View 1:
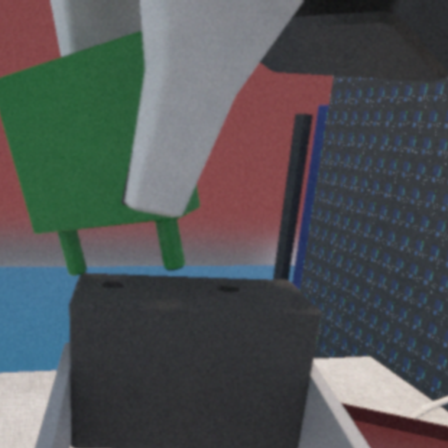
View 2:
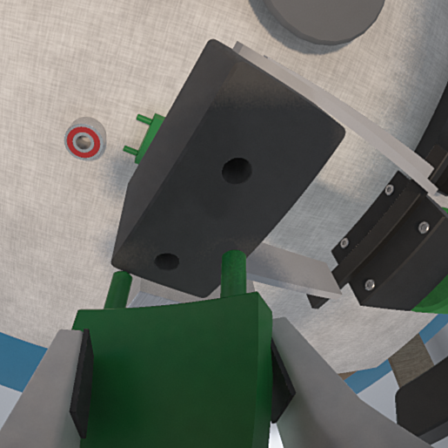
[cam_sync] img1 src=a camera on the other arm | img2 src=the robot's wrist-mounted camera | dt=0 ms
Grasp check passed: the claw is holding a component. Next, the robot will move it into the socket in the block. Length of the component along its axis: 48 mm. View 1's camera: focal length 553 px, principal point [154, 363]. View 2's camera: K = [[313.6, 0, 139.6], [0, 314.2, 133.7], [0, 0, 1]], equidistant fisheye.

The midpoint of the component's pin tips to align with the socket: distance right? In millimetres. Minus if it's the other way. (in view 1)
11.7
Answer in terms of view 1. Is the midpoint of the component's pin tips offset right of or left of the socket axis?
Left
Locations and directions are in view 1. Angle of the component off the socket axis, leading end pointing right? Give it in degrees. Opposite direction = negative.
14
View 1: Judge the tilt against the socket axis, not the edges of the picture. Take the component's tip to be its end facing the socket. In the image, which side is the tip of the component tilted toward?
Right
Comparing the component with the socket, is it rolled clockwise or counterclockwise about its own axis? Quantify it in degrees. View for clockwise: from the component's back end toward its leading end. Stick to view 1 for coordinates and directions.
32 deg clockwise
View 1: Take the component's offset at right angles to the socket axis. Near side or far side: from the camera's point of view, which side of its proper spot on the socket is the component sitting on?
Near side
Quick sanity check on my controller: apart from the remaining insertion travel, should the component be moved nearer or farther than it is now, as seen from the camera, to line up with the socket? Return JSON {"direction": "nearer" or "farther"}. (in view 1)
{"direction": "farther"}
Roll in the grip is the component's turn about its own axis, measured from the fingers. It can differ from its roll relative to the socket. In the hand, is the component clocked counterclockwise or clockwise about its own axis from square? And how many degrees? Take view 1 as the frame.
33 deg counterclockwise
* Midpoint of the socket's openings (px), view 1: [170, 286]
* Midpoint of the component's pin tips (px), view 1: [124, 271]
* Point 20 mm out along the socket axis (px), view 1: [175, 204]
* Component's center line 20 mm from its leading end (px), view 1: [105, 188]
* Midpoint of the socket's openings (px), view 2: [199, 222]
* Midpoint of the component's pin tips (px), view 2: [173, 266]
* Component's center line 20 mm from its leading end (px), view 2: [160, 348]
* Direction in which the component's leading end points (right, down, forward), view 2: [0.19, -0.58, 0.79]
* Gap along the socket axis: 3.6 mm
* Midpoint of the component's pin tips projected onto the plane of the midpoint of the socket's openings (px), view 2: [173, 255]
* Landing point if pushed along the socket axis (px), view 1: [123, 285]
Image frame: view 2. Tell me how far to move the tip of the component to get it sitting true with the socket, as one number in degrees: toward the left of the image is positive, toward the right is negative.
8°
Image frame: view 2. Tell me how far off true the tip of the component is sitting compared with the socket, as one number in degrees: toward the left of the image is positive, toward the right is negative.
-8°
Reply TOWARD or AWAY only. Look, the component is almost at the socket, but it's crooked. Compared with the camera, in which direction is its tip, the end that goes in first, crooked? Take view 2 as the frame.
TOWARD
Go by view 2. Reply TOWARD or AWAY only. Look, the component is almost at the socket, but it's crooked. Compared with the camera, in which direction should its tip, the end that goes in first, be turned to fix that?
AWAY
